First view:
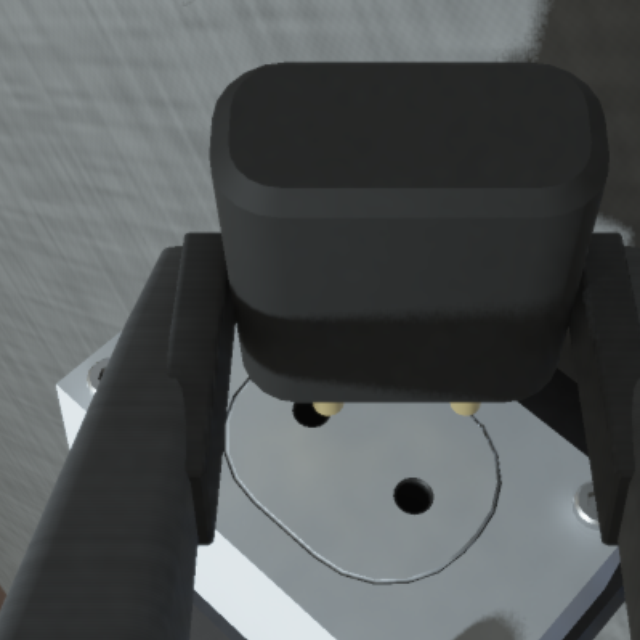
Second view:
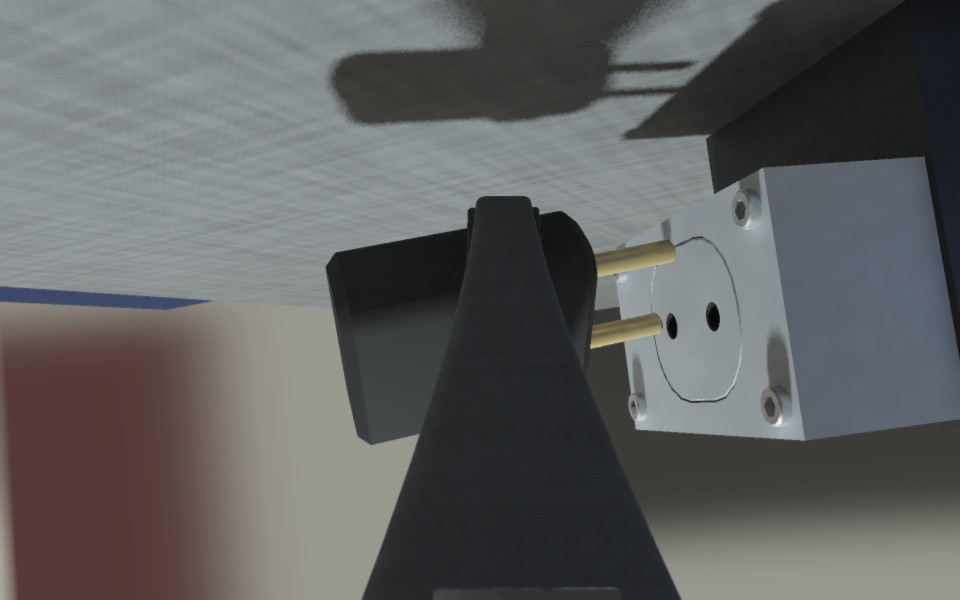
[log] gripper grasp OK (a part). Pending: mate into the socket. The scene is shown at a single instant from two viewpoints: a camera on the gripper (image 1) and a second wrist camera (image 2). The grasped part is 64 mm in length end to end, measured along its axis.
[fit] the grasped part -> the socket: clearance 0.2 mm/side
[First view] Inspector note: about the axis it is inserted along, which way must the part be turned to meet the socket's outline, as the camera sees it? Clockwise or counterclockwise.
clockwise
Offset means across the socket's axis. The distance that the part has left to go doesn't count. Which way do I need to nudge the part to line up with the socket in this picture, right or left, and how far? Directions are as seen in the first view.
Left, 3.6 mm
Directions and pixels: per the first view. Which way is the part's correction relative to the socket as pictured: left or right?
Left
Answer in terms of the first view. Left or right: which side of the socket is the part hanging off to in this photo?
right
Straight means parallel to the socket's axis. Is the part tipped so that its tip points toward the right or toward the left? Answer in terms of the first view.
Its tip points toward the right.
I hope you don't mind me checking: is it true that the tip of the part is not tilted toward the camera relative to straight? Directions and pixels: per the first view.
Yes
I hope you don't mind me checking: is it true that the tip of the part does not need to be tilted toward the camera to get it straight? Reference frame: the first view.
No
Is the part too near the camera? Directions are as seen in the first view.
No
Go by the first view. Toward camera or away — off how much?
6.3 mm away from the camera.
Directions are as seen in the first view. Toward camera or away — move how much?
6.3 mm toward the camera.
